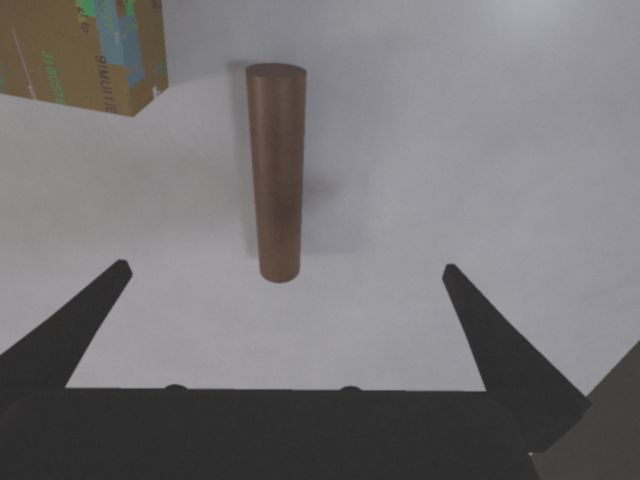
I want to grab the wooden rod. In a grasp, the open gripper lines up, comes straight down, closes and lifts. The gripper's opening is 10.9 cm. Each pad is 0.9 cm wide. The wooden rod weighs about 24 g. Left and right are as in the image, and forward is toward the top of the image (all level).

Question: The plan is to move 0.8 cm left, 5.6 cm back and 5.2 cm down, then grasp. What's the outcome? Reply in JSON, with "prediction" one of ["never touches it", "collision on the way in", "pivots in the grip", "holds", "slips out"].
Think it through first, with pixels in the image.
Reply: Open fingertips: (189, 274) and (381, 276)
Their height above the table: 1.0 cm
Way in: clear.
Between the pads: nothing. They close 0.2 cm to the side of it.
Answer: {"prediction": "never touches it"}
